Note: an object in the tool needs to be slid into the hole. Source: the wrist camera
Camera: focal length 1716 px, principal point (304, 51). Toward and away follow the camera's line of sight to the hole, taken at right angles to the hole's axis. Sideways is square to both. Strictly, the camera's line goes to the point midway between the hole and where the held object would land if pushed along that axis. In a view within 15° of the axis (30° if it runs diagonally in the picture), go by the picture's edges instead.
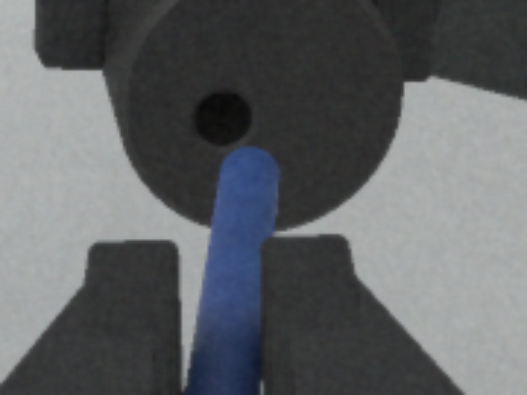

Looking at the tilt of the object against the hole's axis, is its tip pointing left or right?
right
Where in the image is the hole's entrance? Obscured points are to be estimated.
(224, 120)
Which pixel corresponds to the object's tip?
(249, 174)
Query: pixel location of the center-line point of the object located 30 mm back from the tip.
(229, 336)
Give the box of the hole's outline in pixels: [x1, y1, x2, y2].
[195, 93, 252, 147]
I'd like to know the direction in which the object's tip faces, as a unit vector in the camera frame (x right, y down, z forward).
[0.02, -0.36, 0.93]
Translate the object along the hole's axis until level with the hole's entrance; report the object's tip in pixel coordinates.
(224, 121)
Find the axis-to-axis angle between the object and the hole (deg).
13°
